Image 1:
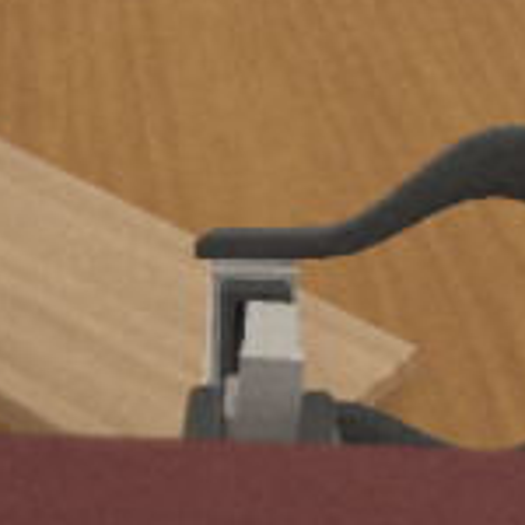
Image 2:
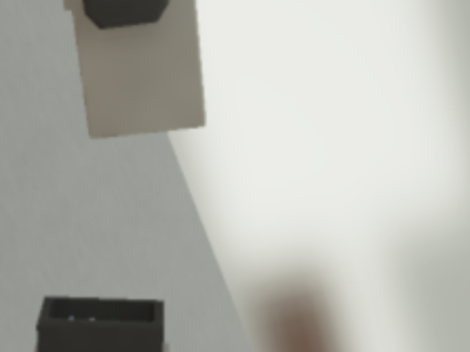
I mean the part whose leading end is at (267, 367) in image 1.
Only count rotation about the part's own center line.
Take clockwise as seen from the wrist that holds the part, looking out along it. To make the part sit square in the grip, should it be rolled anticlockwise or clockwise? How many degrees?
2 degrees anticlockwise
